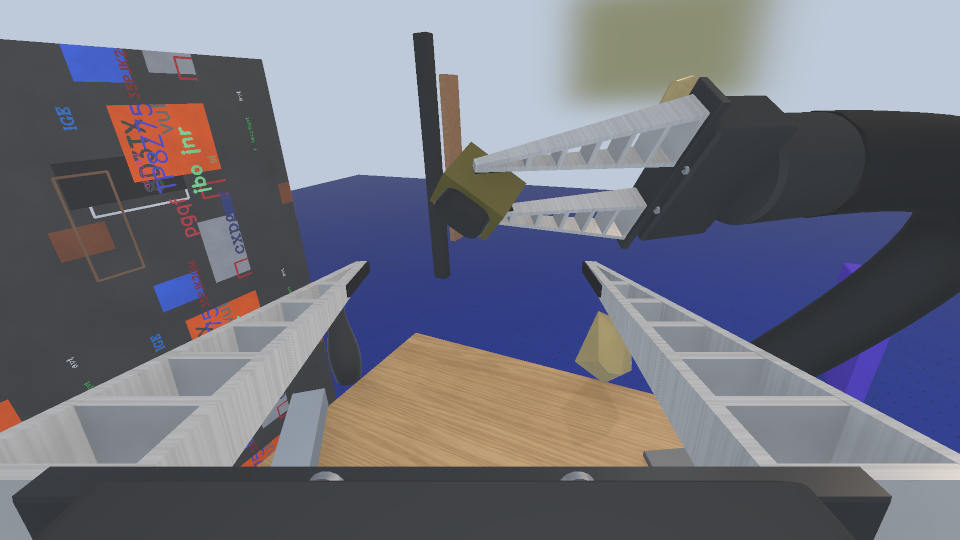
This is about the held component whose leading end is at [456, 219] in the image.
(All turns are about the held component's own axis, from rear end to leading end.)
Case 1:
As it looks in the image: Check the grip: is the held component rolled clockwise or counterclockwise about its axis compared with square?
Clockwise

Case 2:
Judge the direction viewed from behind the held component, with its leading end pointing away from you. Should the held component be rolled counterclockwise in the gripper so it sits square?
No

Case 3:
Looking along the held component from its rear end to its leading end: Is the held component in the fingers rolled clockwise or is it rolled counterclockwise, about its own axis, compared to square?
Counterclockwise

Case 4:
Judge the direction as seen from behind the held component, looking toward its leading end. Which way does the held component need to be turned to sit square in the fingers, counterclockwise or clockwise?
Clockwise
